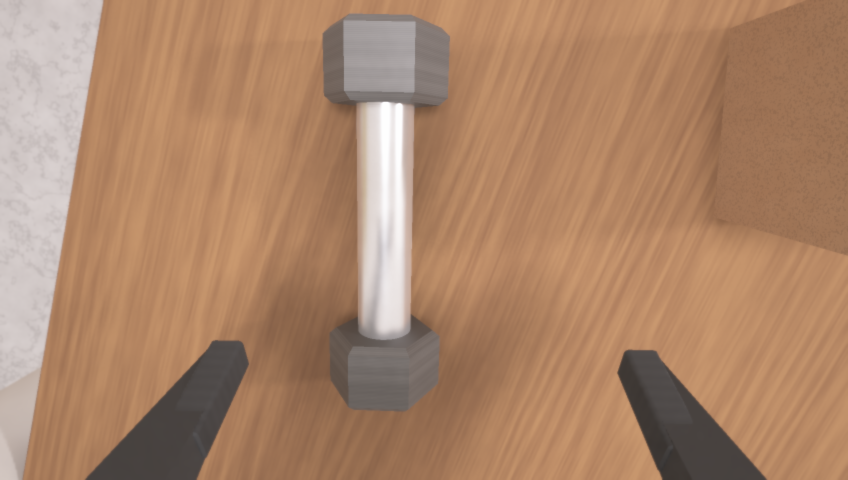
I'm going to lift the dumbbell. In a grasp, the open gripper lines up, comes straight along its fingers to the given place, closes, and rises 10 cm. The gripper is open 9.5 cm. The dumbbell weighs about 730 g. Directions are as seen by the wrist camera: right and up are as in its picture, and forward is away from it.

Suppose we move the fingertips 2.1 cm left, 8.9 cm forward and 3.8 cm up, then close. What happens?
It's held firmly, and lifts cleanly.
